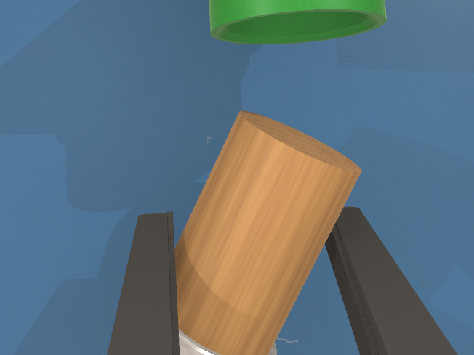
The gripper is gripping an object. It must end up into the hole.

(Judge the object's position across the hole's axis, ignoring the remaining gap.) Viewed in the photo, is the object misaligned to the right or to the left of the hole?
Left

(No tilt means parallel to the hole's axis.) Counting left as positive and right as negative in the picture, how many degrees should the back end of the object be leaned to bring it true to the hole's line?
-29°

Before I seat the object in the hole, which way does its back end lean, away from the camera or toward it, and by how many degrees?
Away from the camera, by 9 degrees.

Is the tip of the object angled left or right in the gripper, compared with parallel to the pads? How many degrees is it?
26 degrees right

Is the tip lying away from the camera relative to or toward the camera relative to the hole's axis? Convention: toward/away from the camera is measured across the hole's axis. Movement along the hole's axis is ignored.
Away

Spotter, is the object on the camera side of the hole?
No

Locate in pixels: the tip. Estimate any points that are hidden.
(299, 140)

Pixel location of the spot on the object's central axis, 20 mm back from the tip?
(254, 232)

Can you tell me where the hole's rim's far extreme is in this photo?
(296, 41)

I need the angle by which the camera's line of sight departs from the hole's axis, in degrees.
79

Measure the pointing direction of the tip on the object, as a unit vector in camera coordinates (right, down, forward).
[0.41, -0.90, -0.13]

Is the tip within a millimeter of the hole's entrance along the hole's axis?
No

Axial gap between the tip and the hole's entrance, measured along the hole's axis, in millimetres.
20.5 mm

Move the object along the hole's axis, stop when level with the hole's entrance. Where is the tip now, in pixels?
(292, 33)

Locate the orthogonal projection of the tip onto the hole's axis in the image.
(303, 139)
